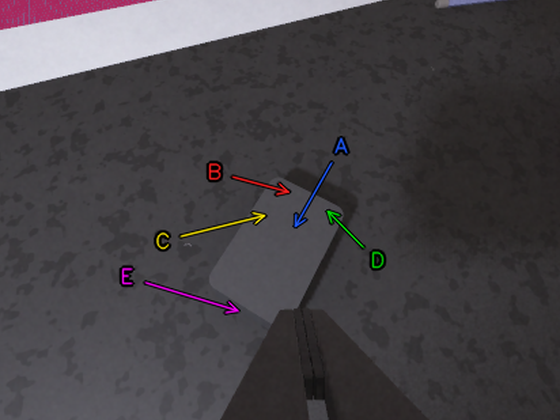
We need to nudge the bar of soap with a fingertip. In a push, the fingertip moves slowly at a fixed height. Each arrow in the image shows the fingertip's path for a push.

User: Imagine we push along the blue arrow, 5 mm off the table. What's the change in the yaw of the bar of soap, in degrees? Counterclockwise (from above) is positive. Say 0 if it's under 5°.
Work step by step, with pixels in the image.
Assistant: The push goes from (331, 162) to (295, 226).
In the image, it goes mostly down.
The center of mass is at (279, 251).
The push's line passes through the center of mass.
Pushing down, through the center of mass, slides it with almost no turn.
Answer: 0
